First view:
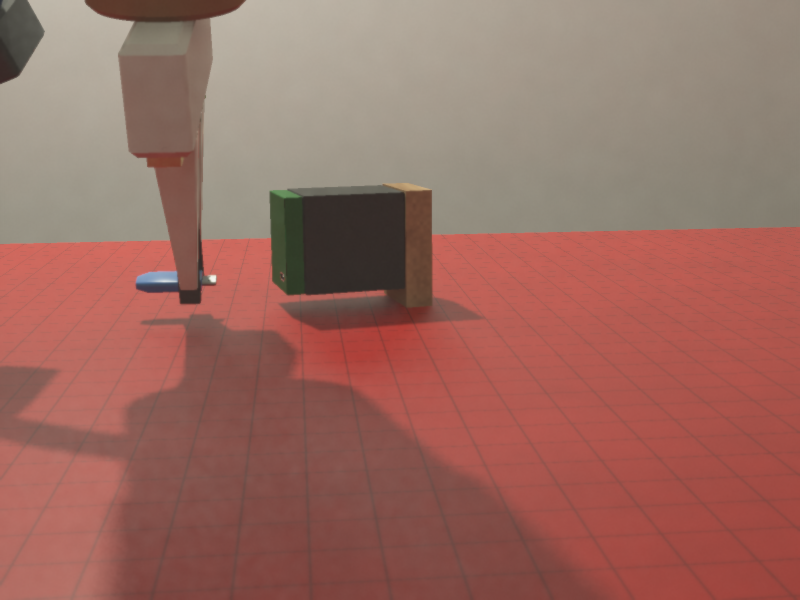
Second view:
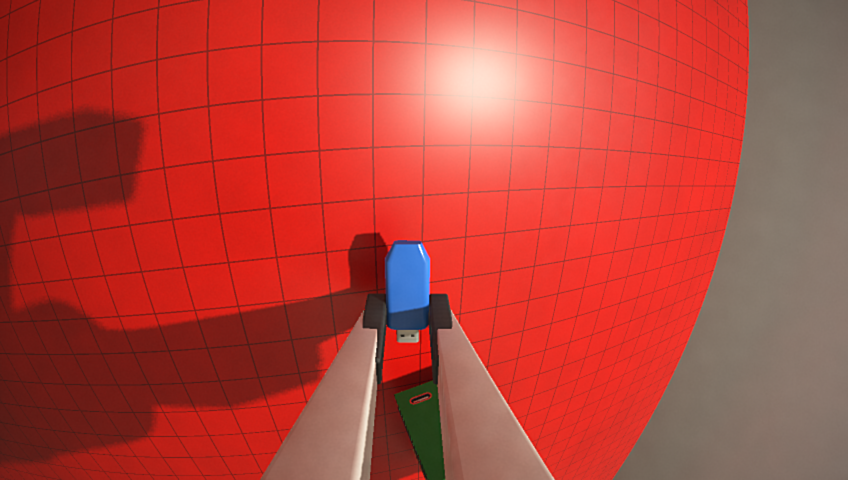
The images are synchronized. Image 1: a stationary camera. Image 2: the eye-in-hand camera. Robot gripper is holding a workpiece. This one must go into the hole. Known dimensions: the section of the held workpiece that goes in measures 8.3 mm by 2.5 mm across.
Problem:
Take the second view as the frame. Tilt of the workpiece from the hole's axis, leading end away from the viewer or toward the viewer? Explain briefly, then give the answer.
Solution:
Leading end at (407, 340)
30 mm back along its center line: (407, 267)
If it were straight, that would be at (388, 271)
The difference has a component of 1.2 px away from the viewer
At about 1.48 px/mm, that's 1.2 / 1.48 = 0.8 mm
Its rear end leans asin(0.8 / 30) = 2° that way, so its leading end points toward the viewer
Answer: Toward

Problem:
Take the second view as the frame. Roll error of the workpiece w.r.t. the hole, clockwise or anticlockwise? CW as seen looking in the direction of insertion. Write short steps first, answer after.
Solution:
Across its leading end, its midline runs from (396, 340) to (418, 340)
Matched to the hole, that would run from (396, 342) to (418, 338)
So it's rolled about 17° clockwise
Answer: Clockwise

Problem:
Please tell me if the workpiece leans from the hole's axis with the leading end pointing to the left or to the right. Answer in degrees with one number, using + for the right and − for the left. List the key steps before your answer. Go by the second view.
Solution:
Leading end at (407, 340)
30 mm back along its center line: (407, 267)
If it were straight, that would be at (388, 271)
The difference has a component of 19.2 px to the right
At about 3.07 px/mm, that's 19.2 / 3.07 = 6.3 mm
Its rear end leans asin(6.3 / 30) = 12° that way, so its leading end points to the left
Answer: -12
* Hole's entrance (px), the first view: (282, 276)
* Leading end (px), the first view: (216, 280)
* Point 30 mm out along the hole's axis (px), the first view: (222, 280)
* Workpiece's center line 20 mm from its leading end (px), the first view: (175, 281)
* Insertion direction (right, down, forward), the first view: [0.95, -0.07, 0.30]
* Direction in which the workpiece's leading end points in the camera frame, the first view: [1.00, -0.03, 0.09]
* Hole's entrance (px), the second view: (420, 398)
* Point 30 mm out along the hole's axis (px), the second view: (405, 348)
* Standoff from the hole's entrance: 33.0 mm
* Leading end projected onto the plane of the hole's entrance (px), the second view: (423, 397)
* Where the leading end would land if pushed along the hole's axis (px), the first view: (281, 276)
